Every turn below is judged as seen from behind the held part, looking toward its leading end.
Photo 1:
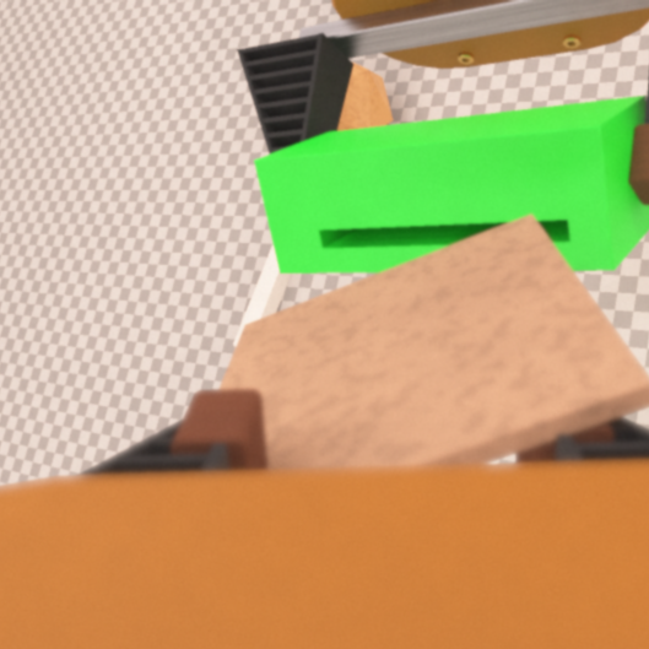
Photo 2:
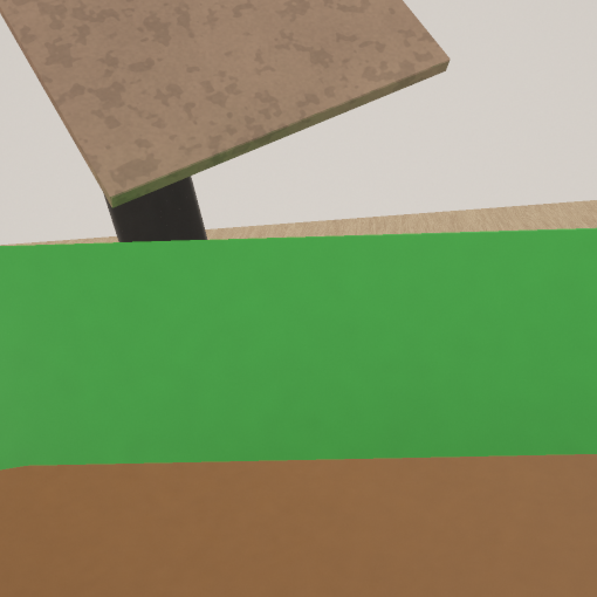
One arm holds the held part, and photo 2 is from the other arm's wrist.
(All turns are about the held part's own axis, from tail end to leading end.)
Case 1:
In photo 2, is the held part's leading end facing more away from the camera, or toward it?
Toward
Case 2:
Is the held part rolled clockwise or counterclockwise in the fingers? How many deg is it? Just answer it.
20° counterclockwise
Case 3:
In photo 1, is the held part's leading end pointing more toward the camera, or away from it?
Away
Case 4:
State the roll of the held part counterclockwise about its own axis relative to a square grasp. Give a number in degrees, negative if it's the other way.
20
